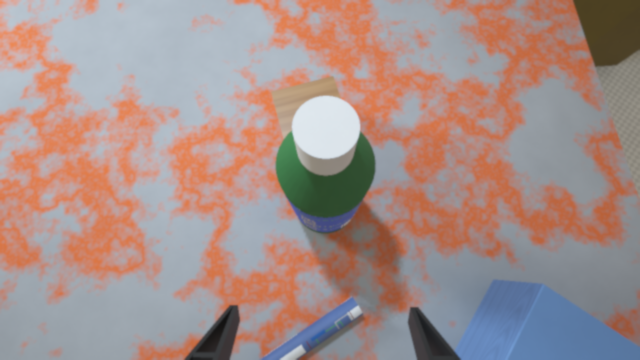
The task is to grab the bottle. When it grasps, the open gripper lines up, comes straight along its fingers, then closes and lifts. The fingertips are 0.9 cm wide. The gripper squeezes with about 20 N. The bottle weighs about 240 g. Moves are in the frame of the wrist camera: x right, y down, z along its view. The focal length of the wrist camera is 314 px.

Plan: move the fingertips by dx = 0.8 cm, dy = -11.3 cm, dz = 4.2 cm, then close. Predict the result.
It's held firmly, and lifts cleanly.

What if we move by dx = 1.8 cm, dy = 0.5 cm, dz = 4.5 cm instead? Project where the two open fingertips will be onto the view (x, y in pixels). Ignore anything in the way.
[289, 289] and [417, 290]

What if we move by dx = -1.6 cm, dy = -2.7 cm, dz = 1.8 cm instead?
[216, 242] and [366, 244]
